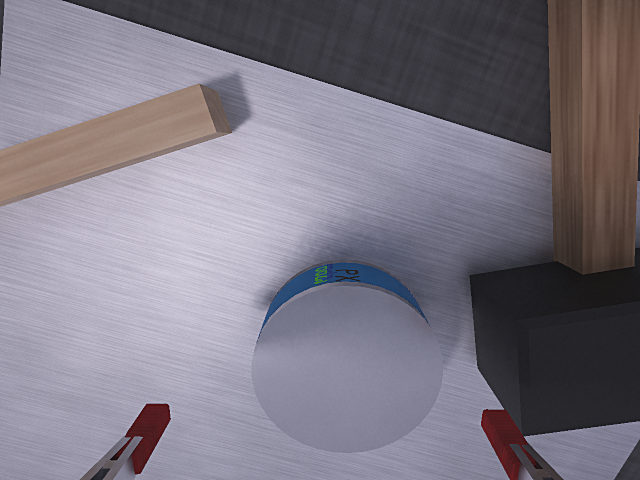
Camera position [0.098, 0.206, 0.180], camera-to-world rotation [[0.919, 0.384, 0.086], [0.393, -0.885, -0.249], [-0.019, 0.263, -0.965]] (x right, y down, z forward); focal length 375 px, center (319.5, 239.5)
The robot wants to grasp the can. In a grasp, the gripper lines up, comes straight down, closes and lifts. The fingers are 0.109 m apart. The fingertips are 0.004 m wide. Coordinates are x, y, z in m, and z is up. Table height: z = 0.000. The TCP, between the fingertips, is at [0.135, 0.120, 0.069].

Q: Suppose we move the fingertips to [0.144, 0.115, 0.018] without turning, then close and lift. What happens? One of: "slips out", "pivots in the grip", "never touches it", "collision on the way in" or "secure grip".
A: secure grip

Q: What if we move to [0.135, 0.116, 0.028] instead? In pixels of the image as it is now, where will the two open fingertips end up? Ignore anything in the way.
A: [204, 354] and [440, 358]

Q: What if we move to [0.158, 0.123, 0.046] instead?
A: [249, 385] and [514, 390]
